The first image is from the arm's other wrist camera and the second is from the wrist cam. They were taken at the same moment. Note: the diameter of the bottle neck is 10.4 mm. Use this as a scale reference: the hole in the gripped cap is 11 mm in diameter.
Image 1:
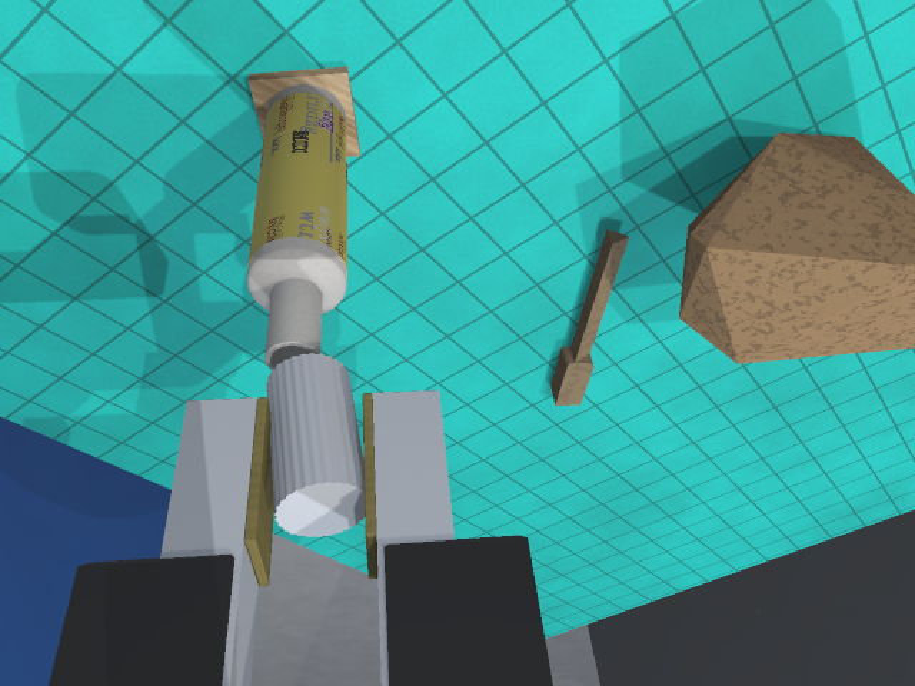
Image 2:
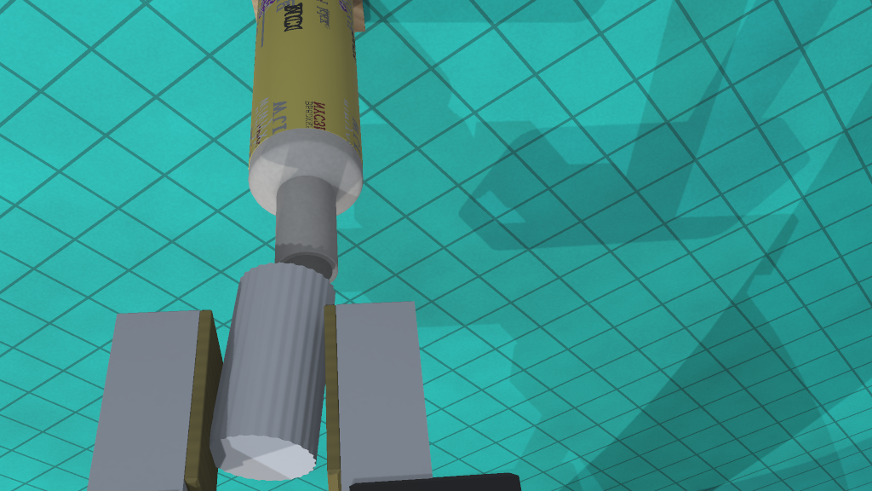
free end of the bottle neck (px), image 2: (306, 271)
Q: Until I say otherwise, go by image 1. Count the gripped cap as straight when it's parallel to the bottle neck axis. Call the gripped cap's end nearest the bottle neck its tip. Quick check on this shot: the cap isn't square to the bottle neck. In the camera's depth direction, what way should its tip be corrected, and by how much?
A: Toward the camera, 5°
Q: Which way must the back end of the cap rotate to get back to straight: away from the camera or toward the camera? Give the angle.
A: Away from the camera, 5°
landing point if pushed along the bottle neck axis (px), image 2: (287, 268)
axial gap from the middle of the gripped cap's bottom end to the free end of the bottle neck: 4.7 mm
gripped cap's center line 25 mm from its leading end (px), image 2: (265, 434)
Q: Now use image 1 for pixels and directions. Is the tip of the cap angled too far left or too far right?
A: Too far left
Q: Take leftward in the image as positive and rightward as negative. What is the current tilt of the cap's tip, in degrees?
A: 6°
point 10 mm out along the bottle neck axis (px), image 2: (306, 320)
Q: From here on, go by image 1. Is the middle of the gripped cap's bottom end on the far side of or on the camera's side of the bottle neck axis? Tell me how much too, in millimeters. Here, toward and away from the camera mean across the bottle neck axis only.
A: far side, 0.7 mm
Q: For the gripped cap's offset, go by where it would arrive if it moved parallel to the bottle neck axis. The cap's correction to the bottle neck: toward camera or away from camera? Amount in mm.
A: Toward camera, 0.7 mm.
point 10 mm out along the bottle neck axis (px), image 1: (290, 402)
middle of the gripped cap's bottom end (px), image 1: (308, 382)
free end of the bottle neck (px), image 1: (292, 360)
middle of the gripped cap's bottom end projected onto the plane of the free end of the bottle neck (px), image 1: (309, 363)
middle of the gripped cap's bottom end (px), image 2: (287, 290)
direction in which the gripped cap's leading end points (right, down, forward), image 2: [0.03, -0.79, 0.61]
